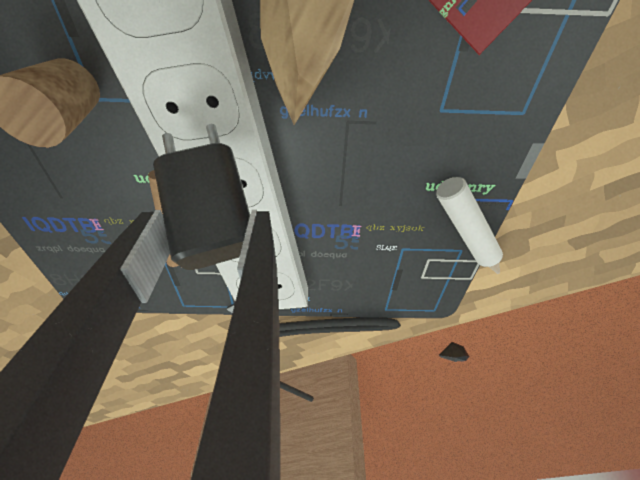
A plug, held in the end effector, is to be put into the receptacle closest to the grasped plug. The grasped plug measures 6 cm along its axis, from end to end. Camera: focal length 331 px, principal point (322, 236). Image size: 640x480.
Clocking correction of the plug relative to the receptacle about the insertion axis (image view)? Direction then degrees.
CCW 7 deg

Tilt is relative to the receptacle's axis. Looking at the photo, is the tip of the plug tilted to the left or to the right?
To the left.

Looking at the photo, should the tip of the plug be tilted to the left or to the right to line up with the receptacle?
To the right.

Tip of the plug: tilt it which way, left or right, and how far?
18° to the right

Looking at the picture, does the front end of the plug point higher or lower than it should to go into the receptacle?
higher

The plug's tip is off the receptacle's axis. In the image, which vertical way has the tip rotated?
Up

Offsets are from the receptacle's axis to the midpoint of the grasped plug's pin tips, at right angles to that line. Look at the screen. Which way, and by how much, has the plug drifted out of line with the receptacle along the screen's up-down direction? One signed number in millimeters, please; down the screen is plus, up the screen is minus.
+8 mm

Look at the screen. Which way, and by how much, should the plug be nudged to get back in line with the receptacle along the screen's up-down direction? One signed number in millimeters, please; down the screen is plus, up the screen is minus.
-8 mm
